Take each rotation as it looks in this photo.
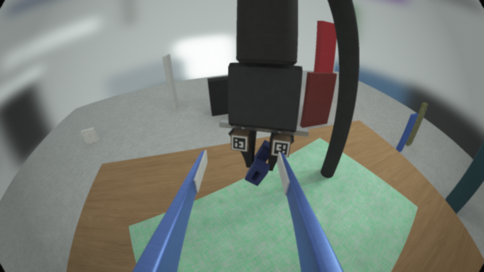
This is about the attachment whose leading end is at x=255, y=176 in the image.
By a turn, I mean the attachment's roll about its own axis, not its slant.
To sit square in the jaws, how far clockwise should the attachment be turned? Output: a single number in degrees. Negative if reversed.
-25
